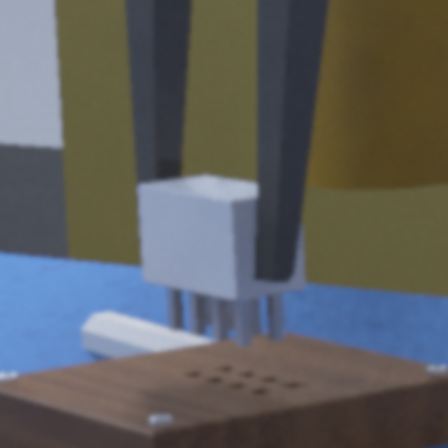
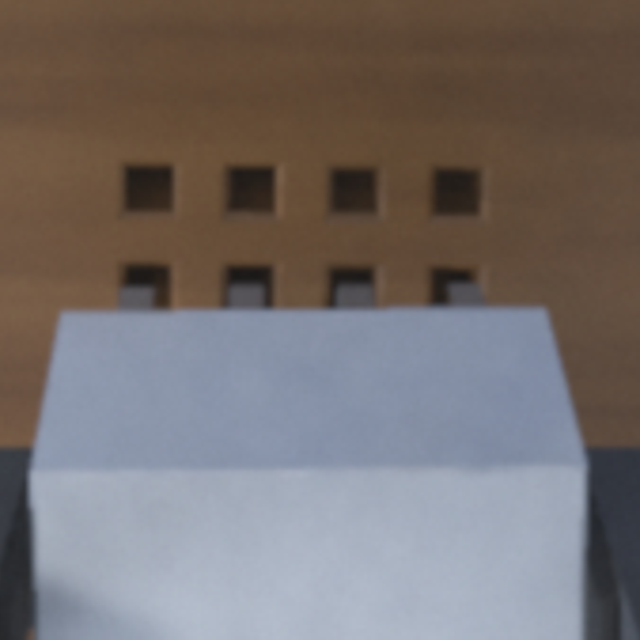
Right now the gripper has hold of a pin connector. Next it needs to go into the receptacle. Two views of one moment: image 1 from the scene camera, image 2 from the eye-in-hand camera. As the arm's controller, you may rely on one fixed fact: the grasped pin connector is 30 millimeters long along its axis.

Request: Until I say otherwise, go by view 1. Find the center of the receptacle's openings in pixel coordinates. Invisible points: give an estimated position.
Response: (244, 379)
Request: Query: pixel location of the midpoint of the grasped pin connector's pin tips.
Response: (226, 334)
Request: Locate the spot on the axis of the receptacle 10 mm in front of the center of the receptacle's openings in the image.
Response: (242, 331)
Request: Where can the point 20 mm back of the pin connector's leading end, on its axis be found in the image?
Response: (221, 238)
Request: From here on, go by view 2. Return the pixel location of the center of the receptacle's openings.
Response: (302, 242)
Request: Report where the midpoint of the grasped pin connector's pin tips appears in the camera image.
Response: (301, 353)
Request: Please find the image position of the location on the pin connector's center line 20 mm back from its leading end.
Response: (306, 507)
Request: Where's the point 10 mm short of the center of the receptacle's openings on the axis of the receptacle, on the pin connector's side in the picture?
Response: (305, 302)
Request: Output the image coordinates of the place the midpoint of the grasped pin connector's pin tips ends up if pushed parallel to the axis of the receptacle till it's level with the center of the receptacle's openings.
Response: (299, 290)
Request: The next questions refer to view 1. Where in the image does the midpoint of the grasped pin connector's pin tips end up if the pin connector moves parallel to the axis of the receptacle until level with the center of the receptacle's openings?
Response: (228, 382)
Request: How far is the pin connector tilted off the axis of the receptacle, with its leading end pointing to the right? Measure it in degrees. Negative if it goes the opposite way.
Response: +0.2
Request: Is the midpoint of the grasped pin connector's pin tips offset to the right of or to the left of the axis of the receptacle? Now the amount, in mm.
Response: 3.4 mm left
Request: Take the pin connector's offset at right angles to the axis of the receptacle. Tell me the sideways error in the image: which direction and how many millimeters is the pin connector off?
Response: Left, 3.4 mm
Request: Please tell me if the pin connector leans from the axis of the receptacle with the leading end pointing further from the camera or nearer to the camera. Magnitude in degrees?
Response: 0.2° further
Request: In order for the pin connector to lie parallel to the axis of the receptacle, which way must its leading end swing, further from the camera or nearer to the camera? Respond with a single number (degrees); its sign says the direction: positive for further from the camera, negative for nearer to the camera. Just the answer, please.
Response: -0.2
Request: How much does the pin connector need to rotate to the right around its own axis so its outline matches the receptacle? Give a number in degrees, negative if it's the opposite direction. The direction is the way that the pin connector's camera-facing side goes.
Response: -1.3
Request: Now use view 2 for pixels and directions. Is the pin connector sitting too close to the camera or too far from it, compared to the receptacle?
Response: Too far
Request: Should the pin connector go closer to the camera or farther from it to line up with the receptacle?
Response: Closer
